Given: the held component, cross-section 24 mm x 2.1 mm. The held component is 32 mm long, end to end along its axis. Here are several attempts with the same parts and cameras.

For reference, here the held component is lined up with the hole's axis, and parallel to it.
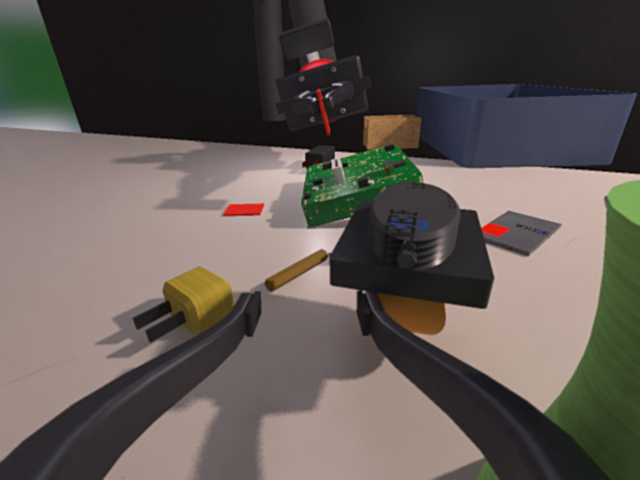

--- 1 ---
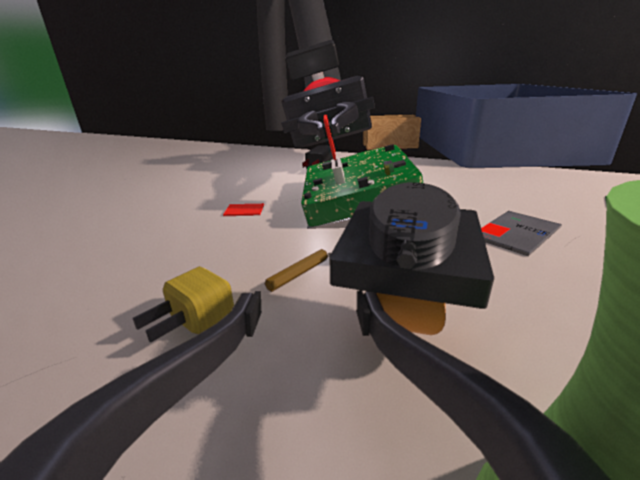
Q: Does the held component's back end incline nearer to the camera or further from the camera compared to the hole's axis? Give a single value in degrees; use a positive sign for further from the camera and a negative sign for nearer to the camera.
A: -0.1
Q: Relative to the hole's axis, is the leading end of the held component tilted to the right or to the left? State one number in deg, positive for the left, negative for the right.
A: 0.0

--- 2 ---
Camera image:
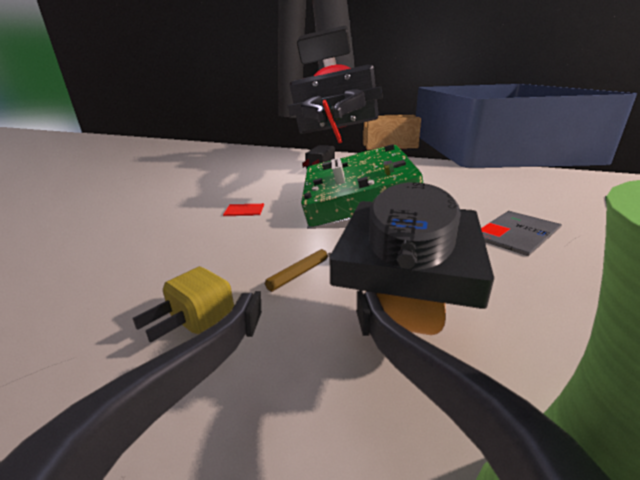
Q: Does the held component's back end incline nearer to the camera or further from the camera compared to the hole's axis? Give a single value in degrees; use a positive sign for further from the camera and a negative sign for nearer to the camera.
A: 0.3
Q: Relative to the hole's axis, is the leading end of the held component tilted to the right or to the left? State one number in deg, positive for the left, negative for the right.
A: -9.1

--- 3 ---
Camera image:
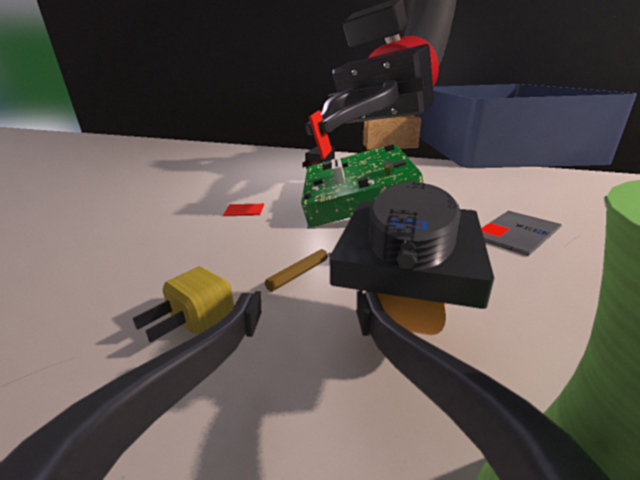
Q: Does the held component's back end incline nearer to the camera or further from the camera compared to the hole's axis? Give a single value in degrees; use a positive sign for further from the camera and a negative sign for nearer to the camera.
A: 1.0
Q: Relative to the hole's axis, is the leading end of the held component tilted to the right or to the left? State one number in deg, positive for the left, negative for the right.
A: -2.4

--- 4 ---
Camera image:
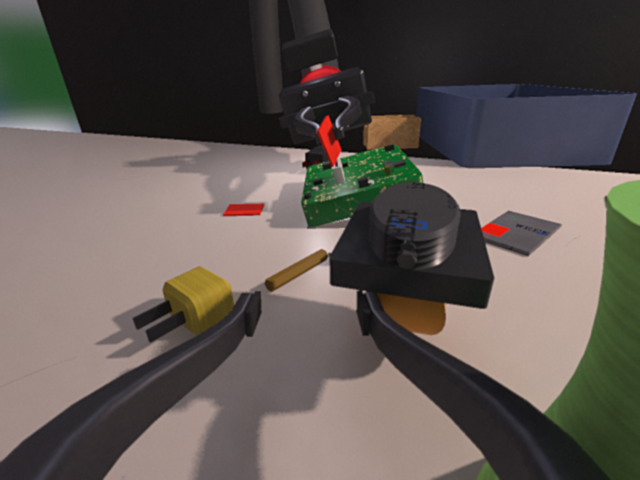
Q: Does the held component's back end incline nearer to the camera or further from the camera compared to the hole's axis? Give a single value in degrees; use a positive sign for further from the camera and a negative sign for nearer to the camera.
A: -12.8
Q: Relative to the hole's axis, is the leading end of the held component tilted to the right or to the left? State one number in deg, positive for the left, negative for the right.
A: -7.1

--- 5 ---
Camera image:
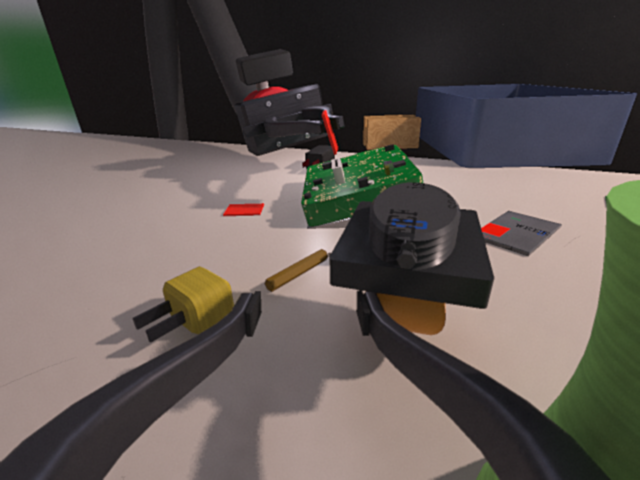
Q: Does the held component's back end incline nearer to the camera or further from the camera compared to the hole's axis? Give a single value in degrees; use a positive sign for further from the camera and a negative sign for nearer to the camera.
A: 0.1
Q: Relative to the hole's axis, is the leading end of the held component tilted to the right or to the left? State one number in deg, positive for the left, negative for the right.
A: -3.4

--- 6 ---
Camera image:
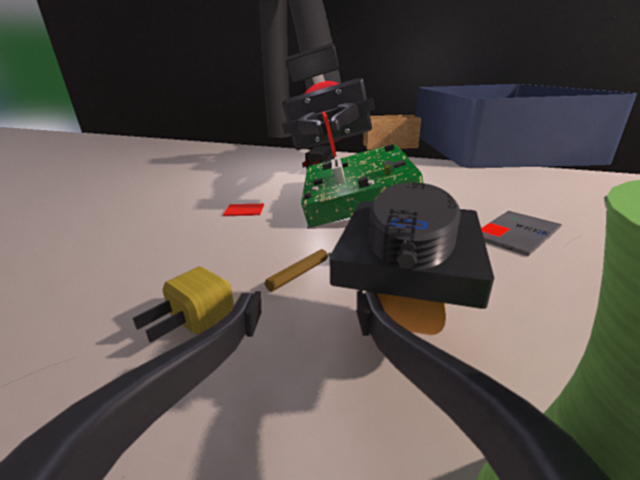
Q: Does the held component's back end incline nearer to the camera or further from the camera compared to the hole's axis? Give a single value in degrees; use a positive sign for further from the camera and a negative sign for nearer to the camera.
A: -2.5
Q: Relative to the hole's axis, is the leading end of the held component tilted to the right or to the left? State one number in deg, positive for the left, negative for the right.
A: 0.0

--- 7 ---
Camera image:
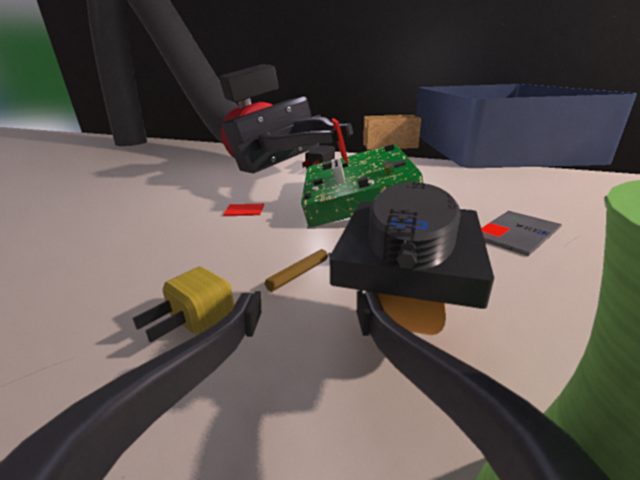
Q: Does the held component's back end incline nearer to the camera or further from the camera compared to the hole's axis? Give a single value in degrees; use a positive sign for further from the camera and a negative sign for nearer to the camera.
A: -0.2
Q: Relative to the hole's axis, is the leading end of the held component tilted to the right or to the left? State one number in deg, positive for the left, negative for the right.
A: -1.3
